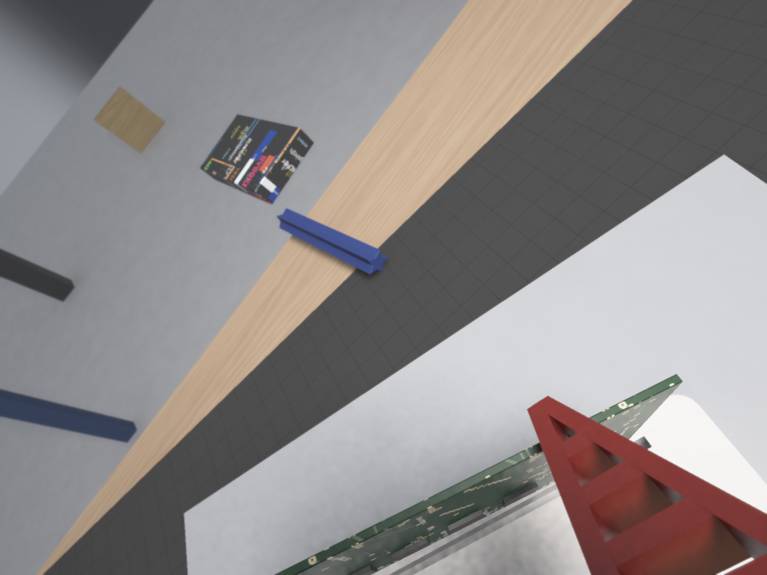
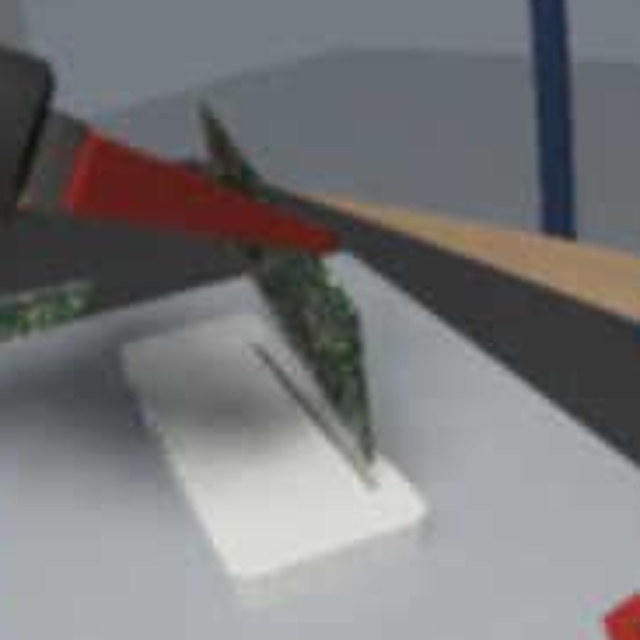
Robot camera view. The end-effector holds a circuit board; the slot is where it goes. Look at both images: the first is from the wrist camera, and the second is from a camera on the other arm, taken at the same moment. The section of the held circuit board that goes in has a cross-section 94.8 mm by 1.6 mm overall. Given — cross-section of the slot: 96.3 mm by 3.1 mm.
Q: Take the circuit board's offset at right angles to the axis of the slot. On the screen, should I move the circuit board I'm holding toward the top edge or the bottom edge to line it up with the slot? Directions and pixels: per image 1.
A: top

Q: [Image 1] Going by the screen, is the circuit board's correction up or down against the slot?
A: The correction is up on the screen.

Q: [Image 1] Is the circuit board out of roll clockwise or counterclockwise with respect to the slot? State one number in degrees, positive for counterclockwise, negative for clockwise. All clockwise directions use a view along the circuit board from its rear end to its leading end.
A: 2

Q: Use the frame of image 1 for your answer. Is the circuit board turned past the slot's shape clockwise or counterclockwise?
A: counterclockwise

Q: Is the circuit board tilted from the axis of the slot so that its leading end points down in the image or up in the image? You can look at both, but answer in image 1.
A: Down

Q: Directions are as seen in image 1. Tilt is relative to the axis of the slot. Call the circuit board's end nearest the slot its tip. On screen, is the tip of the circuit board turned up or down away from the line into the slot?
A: down

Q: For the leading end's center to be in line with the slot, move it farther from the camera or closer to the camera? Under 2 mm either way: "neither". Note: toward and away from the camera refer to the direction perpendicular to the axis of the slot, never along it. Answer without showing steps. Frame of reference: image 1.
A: Closer

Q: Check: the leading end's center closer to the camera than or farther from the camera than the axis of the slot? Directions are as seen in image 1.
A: Farther

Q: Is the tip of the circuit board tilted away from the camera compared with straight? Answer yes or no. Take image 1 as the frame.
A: yes

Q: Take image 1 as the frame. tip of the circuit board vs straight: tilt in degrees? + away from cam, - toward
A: +20°
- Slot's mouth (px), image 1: [492, 525]
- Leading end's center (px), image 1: [457, 527]
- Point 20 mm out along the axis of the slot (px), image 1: [464, 520]
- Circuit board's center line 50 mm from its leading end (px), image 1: [439, 497]
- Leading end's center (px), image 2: [291, 340]
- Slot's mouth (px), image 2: [305, 405]
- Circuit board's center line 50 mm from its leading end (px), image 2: [267, 192]
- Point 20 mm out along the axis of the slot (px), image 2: [295, 339]
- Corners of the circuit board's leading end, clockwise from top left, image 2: [229, 248], [234, 246], [369, 456], [363, 459]
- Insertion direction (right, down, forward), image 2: [0.11, 0.89, 0.45]
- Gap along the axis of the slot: 18.4 mm
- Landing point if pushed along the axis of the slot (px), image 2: [300, 400]
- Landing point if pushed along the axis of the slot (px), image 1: [483, 531]

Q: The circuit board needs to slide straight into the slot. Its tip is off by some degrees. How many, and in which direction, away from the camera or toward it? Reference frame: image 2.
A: 21 degrees, away from the camera.

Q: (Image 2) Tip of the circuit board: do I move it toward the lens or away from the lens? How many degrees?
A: Toward the lens, 21°
